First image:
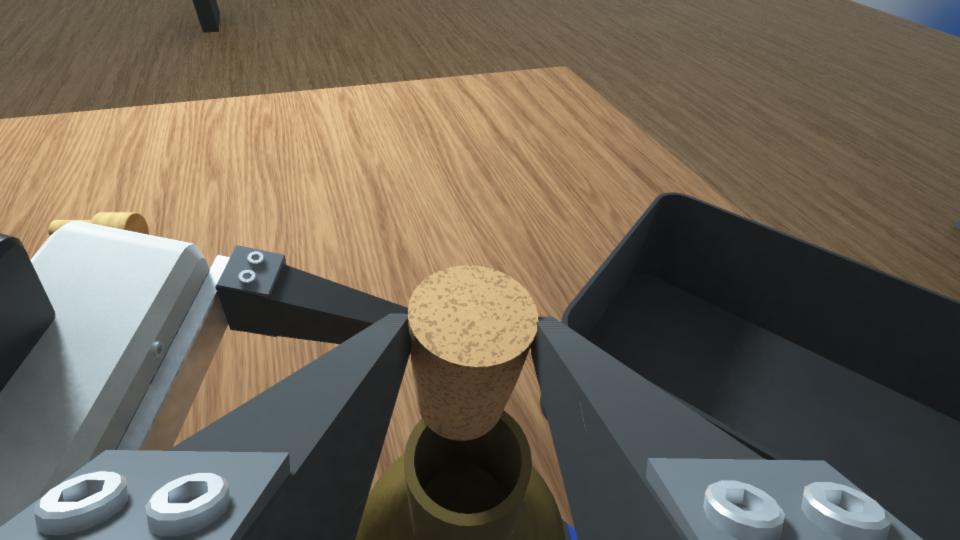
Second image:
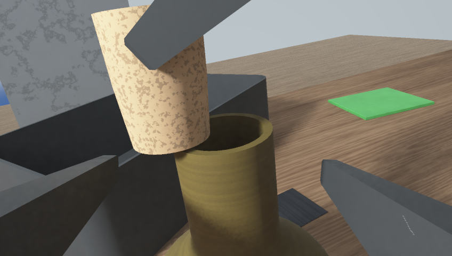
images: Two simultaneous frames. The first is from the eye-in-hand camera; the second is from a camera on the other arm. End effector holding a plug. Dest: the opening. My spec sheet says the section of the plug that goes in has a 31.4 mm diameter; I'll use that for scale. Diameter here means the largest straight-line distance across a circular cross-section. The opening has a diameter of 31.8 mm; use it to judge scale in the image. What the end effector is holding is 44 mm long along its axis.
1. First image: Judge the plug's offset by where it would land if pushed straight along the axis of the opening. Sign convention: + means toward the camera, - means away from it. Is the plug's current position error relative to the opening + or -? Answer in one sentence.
The error is -.
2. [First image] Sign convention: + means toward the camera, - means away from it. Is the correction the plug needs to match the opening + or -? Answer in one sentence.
The correction is +.
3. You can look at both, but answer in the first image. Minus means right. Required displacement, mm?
-4 mm
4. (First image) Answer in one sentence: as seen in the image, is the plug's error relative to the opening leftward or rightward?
Its error is leftward.
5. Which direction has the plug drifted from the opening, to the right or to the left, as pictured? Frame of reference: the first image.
It has drifted to the left.
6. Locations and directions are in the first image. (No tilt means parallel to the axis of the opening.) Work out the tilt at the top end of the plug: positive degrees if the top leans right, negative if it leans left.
+3°
